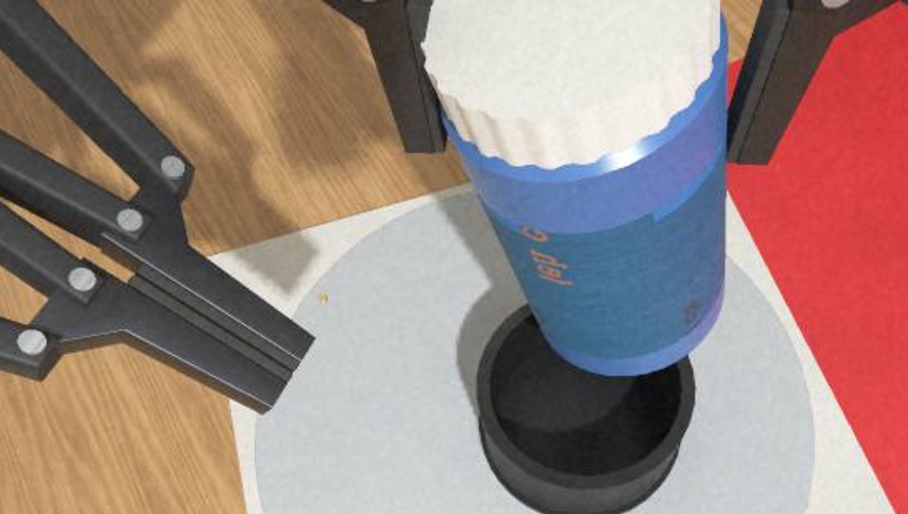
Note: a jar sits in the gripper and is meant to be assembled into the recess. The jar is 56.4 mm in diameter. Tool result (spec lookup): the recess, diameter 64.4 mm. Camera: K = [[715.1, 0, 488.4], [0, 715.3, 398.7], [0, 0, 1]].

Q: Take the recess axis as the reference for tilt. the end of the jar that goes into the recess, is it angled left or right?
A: right

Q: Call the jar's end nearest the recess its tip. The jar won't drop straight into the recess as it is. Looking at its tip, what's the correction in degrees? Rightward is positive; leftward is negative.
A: -12°

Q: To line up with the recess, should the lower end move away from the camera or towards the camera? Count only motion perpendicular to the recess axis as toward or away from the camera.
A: towards

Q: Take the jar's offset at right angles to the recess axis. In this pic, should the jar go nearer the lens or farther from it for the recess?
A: Nearer
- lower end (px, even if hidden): (627, 294)
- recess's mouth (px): (584, 383)
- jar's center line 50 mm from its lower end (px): (603, 189)
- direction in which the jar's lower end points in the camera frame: [0.28, 0.38, 0.88]
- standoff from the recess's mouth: 31.1 mm
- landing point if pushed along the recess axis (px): (617, 340)
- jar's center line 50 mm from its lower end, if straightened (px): (649, 187)
